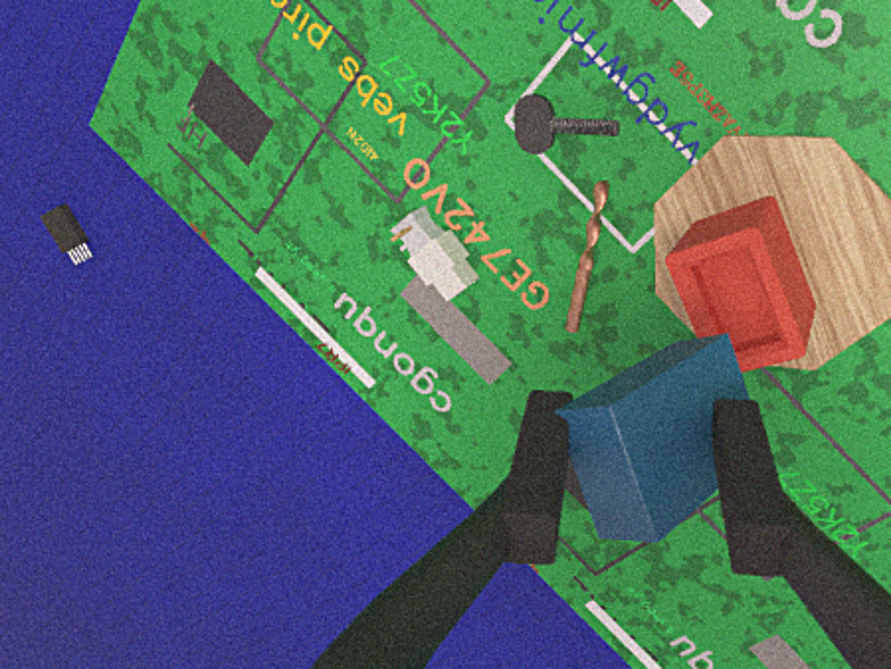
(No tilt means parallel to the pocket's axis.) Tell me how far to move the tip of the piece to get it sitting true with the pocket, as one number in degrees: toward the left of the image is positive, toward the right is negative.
19.9°
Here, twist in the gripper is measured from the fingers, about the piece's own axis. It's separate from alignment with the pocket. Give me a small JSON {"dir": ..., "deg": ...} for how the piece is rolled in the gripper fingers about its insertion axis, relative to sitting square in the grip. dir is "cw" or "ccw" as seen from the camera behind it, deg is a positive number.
{"dir": "ccw", "deg": 27.3}
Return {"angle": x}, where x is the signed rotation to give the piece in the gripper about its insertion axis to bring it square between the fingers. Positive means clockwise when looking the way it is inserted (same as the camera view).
{"angle": 27.3}
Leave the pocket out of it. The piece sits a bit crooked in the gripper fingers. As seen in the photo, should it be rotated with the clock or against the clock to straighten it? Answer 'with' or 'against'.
with
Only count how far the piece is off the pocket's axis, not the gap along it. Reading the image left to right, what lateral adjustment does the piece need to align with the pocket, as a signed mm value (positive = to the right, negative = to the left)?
-5.7 mm
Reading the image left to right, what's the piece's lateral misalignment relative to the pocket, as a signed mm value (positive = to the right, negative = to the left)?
+5.7 mm
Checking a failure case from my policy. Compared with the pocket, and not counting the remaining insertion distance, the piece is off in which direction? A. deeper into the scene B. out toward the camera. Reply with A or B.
A
